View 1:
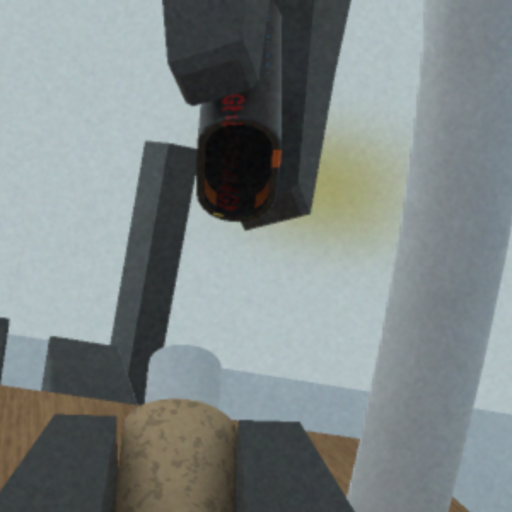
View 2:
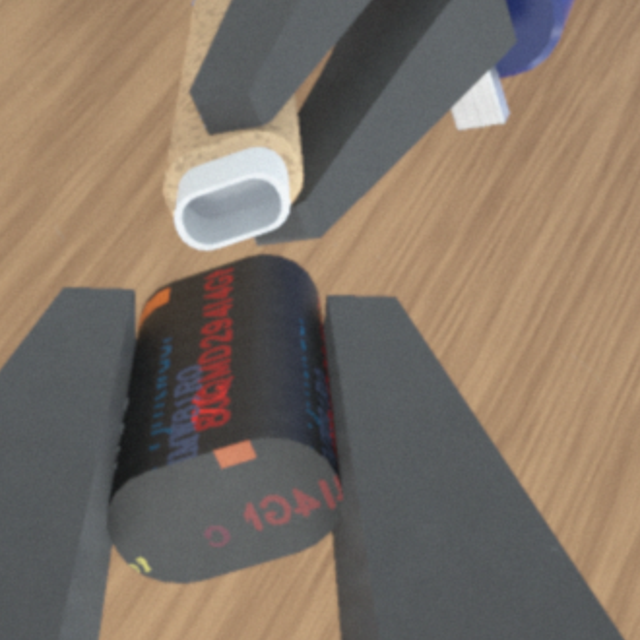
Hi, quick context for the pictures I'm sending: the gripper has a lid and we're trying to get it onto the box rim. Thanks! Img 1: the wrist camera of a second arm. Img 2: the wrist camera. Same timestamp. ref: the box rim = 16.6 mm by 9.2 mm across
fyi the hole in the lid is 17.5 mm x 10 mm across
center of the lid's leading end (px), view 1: (237,172)
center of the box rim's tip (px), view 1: (184,387)
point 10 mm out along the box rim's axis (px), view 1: (189,330)
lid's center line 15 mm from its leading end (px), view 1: (240,112)
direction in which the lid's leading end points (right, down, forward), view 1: [-0.04, 0.80, -0.60]
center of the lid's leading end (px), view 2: (230,315)
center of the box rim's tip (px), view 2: (231,212)
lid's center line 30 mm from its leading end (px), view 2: (225,488)
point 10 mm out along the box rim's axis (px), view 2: (230,243)
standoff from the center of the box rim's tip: 40 mm
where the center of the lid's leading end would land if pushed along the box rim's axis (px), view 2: (234,172)
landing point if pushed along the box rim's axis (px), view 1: (228,377)

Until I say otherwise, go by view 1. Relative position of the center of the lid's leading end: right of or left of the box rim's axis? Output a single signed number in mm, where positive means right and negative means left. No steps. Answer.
6

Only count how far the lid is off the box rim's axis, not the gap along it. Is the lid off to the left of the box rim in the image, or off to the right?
It's off to the right.

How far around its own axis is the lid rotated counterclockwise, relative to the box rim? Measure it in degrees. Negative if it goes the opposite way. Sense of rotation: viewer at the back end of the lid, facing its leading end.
0

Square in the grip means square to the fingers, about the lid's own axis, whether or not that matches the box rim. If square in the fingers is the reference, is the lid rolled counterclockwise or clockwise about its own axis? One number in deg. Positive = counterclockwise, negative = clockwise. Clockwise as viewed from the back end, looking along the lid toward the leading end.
22

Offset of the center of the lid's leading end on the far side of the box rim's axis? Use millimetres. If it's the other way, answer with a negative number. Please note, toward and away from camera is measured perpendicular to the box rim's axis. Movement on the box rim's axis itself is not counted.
-3

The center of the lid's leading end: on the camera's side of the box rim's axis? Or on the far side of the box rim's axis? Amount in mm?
camera's side, 3 mm

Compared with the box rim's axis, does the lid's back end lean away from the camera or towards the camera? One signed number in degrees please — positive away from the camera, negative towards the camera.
0
